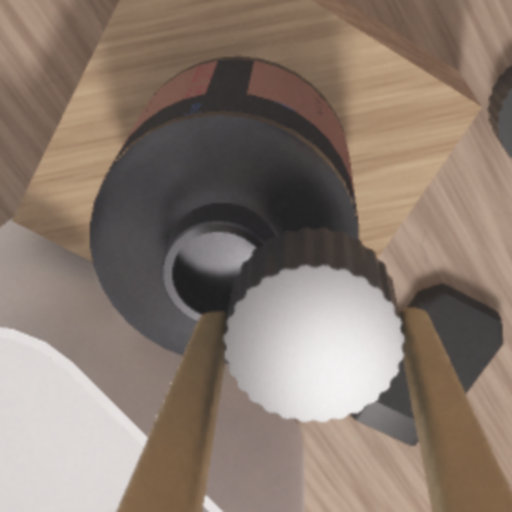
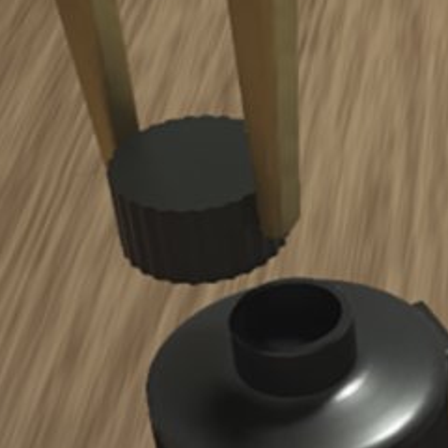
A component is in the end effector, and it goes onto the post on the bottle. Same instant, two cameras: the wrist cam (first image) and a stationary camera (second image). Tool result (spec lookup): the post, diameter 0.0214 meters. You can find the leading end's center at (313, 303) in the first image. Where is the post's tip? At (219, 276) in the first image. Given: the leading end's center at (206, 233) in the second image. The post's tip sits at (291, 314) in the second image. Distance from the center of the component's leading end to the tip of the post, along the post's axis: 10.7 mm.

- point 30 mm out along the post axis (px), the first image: (203, 360)
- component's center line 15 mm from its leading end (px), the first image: (314, 346)
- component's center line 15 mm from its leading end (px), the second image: (194, 161)
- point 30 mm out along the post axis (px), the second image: (272, 170)
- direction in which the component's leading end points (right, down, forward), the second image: [-0.03, 0.78, 0.63]
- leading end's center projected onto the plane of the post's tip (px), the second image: (214, 282)
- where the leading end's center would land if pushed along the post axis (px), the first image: (312, 277)
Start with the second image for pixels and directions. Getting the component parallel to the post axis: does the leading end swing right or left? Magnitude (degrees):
0°
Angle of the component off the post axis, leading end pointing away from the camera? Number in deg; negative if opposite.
0
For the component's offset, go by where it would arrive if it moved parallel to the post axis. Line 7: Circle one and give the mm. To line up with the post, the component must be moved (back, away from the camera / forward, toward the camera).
Forward, toward the camera, 11.9 mm
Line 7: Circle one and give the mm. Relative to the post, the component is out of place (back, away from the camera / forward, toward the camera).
Back, away from the camera, 11.9 mm
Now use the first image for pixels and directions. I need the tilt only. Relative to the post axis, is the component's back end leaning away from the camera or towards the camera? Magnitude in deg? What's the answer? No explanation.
0°
